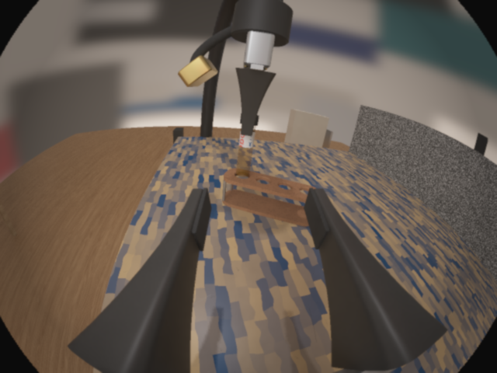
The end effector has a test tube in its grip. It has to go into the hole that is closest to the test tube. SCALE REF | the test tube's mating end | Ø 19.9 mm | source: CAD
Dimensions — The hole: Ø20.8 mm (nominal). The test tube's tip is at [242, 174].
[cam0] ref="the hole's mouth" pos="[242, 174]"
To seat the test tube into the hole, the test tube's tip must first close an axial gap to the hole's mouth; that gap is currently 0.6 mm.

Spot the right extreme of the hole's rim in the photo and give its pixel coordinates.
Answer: [249, 175]

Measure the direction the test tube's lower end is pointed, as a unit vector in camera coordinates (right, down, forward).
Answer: [-0.12, 0.89, 0.44]

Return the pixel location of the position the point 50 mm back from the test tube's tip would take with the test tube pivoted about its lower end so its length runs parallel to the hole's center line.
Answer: [246, 142]

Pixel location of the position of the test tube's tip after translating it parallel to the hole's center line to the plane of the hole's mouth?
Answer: [242, 174]

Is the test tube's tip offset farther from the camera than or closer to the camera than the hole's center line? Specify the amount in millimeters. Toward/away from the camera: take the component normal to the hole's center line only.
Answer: Can't tell exactly from this view: probably between 5 mm closer and 10 mm farther. A closer look or another angle would help.
